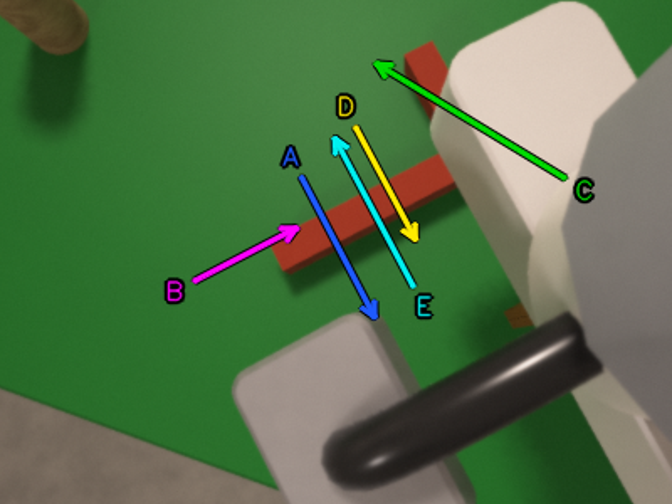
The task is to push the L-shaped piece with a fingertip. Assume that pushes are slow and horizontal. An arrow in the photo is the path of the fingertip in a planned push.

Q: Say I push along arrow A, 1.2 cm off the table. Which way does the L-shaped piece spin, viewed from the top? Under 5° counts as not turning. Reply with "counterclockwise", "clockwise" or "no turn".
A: counterclockwise

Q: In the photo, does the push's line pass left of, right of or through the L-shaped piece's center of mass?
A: Left of it

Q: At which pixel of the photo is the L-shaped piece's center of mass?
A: (401, 172)

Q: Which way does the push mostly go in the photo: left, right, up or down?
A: down

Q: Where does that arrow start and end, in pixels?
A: From (301, 177) to (374, 316)
